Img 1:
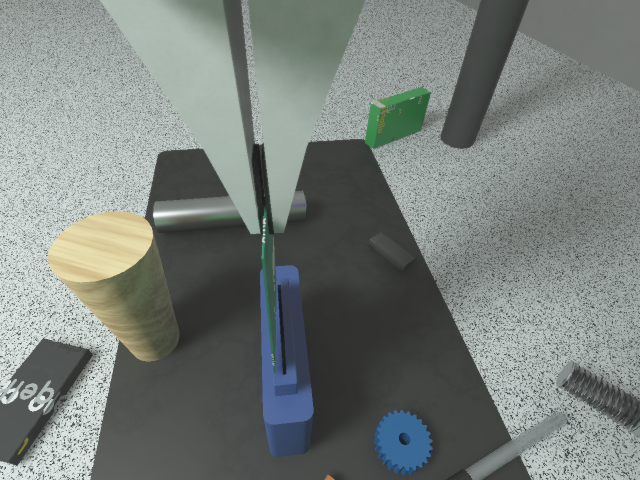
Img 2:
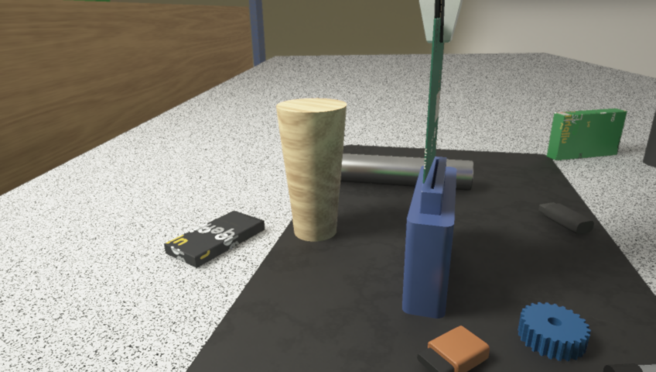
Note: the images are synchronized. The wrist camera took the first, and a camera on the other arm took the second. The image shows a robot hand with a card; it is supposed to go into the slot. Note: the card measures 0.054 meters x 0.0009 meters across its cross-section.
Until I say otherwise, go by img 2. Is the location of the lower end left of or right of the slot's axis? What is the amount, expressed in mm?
Left, 3.4 mm
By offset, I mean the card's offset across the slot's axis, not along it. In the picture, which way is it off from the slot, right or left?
left
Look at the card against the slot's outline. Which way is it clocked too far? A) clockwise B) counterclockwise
A
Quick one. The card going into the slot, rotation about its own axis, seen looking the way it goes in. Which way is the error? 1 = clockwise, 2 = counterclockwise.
1
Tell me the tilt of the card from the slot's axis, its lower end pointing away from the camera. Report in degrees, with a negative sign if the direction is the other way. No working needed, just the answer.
0
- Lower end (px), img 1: [275, 324]
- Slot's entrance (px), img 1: [281, 325]
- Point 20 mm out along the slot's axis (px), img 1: [280, 304]
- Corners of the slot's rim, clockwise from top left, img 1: [277, 286], [280, 285], [286, 372], [283, 372]
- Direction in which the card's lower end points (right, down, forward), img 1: [-0.03, 0.69, 0.72]
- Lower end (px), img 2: [429, 168]
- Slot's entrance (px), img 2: [435, 172]
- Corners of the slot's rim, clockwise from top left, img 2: [436, 159], [438, 159], [433, 188], [431, 188]
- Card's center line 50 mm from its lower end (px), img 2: [435, 85]
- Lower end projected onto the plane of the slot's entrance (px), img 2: [429, 172]
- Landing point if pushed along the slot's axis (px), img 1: [275, 327]
